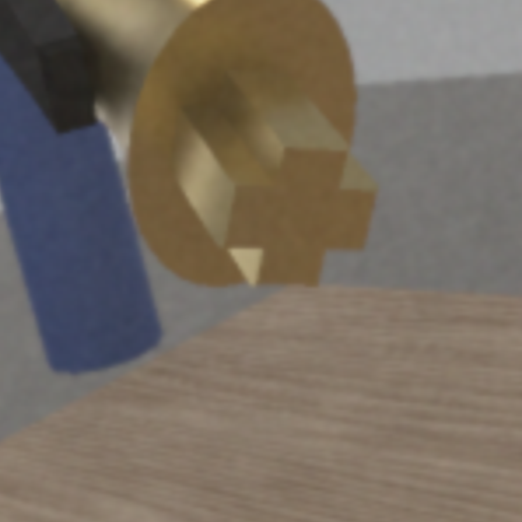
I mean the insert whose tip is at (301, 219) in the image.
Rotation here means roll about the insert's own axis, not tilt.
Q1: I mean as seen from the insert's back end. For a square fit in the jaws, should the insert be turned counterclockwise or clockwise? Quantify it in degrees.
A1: 20 degrees clockwise

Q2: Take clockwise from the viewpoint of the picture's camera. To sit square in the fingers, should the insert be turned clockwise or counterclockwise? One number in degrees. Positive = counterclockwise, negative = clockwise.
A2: 20

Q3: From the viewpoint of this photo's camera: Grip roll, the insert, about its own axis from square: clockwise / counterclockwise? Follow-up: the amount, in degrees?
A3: 20 degrees clockwise

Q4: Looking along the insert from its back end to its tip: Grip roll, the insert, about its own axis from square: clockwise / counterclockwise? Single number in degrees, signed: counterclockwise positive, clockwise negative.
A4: 20
